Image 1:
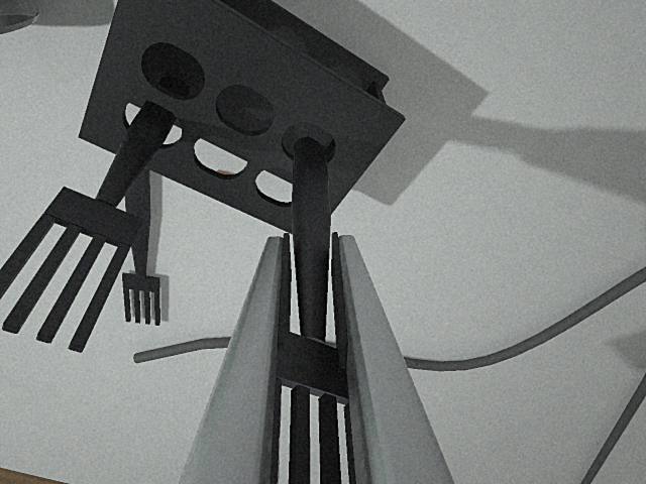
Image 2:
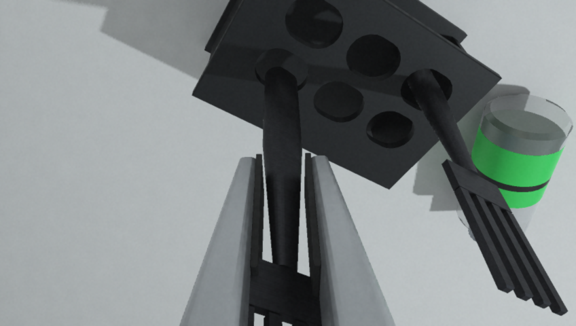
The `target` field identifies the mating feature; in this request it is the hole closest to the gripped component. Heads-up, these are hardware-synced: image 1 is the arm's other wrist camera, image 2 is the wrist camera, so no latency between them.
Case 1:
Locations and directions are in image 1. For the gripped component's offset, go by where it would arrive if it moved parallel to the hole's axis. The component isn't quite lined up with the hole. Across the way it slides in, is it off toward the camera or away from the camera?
toward
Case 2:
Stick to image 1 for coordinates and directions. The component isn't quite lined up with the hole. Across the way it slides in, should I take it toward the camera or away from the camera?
away
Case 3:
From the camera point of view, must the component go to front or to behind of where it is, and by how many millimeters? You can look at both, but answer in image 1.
To behind, 0.6 mm
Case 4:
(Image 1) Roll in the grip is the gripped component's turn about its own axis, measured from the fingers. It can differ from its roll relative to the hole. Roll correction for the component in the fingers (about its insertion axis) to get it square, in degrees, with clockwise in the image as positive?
-32°
